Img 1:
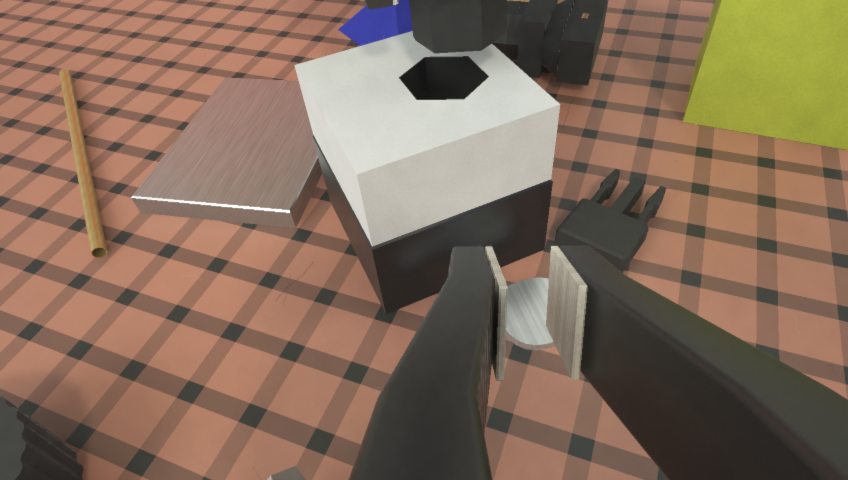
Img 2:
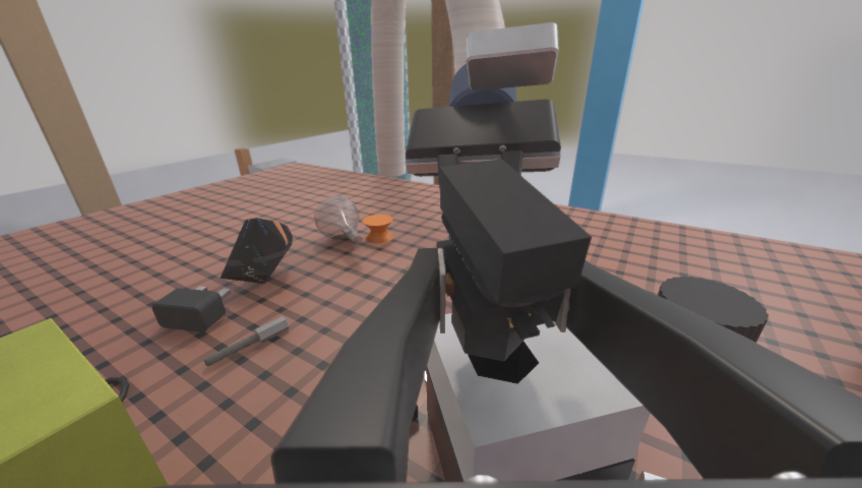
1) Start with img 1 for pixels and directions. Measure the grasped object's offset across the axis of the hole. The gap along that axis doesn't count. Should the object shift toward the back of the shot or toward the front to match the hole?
Toward the front

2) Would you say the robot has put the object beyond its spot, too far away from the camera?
Yes

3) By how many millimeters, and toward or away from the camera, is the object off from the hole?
1.5 mm away from the camera.

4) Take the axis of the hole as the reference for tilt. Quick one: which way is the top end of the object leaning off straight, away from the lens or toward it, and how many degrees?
Away from the lens, 9°

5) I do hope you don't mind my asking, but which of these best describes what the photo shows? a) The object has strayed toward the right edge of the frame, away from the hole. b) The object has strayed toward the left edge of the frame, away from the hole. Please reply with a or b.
a

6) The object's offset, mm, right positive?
5.7 mm

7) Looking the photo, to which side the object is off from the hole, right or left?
Right
